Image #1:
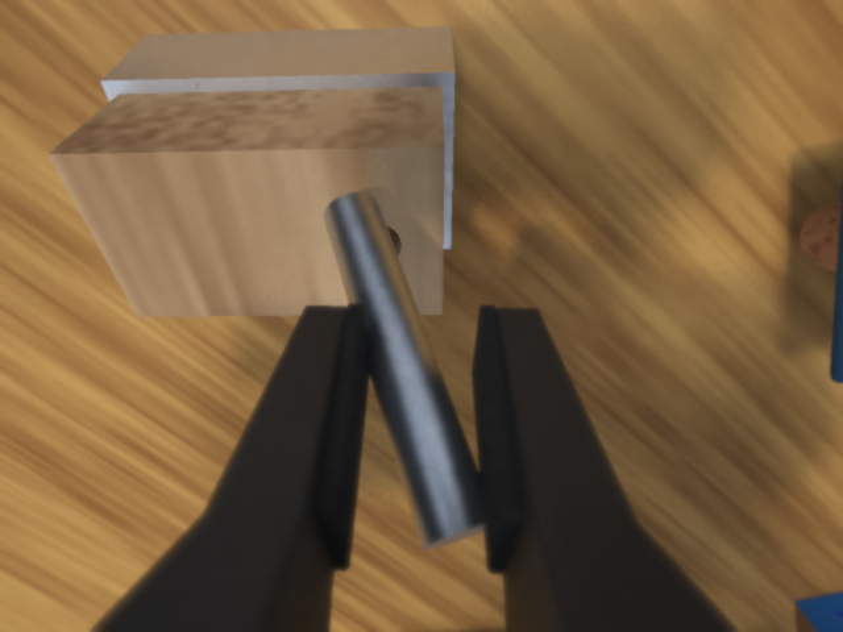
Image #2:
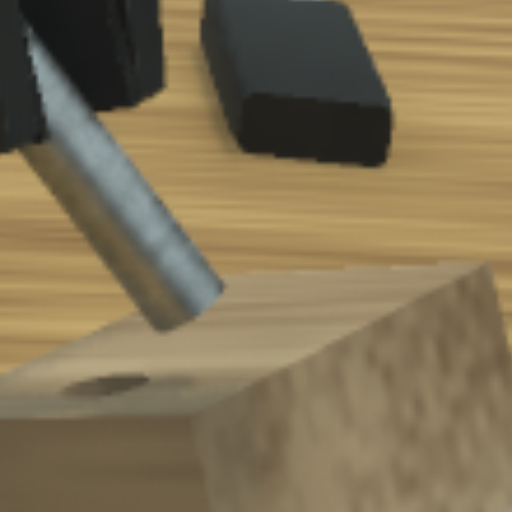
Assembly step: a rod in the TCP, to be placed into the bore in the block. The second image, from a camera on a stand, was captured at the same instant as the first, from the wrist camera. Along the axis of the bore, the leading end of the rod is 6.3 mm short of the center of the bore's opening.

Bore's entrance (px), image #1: (374, 245)
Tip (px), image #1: (351, 213)
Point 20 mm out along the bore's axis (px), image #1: (362, 342)
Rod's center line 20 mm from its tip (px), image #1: (396, 347)
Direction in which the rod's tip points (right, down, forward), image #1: [-0.30, -0.82, 0.48]
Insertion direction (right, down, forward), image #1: [0.02, -0.69, 0.72]
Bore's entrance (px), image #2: (102, 386)
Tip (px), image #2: (189, 307)
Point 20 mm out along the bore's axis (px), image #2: (51, 162)
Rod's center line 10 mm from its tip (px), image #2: (118, 213)
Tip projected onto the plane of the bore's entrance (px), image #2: (206, 379)
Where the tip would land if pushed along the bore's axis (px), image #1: (356, 188)

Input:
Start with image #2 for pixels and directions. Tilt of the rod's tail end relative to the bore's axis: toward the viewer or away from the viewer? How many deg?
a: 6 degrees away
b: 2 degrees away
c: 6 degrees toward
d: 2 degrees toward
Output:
c

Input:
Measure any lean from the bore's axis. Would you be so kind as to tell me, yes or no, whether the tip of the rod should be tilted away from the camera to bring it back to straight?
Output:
No

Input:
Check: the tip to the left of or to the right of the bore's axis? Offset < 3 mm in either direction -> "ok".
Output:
Right

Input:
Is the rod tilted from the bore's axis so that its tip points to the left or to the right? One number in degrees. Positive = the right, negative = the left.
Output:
24

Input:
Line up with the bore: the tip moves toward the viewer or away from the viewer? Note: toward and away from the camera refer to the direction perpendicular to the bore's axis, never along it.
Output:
Away

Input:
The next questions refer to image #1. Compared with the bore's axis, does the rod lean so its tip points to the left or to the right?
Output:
Left

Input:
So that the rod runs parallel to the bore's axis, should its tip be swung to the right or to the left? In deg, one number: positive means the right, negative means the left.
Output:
21
